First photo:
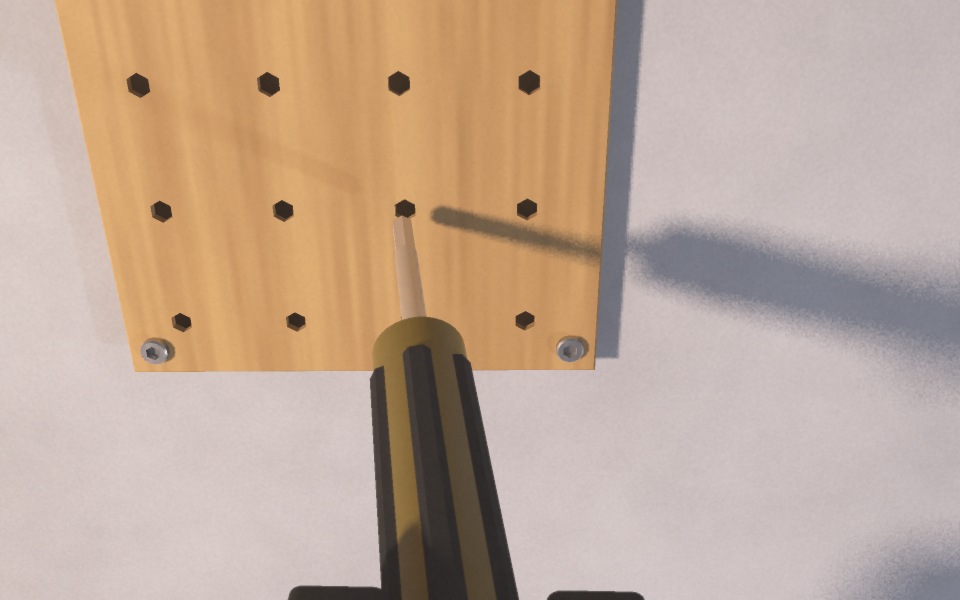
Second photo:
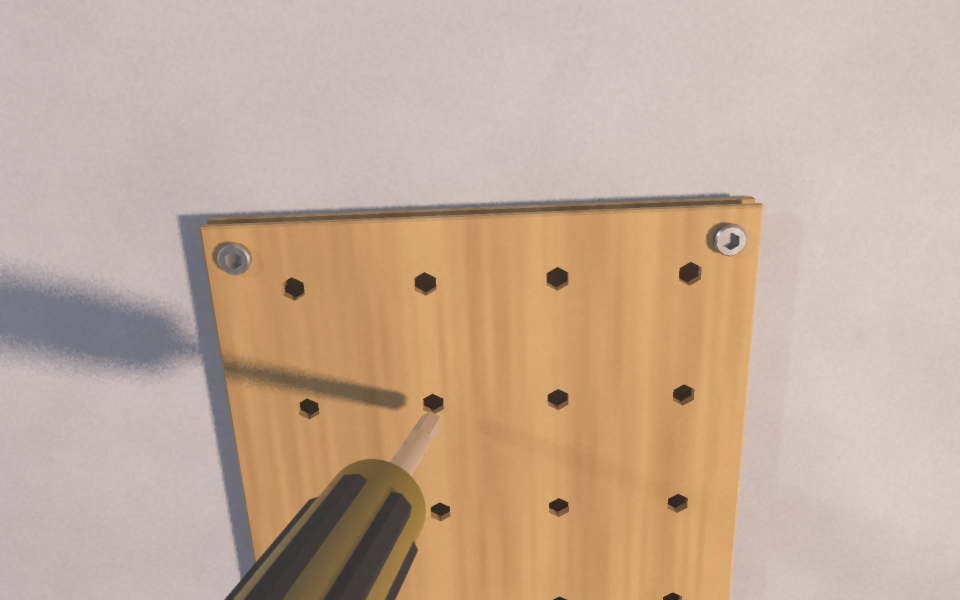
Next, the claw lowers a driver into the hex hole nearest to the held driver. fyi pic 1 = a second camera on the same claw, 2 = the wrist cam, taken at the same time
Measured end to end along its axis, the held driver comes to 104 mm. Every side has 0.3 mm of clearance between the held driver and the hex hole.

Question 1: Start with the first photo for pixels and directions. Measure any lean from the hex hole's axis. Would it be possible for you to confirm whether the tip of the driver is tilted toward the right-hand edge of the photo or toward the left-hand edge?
It is tilted toward the left-hand edge.

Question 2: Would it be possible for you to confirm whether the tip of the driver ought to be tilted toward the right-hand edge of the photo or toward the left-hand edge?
It ought to be tilted toward the right-hand edge.

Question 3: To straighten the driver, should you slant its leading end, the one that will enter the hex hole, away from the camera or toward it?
away

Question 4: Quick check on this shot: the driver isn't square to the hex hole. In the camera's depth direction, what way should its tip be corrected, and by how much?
Away from the camera, 8°

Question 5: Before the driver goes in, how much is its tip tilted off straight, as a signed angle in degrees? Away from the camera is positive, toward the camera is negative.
-8°
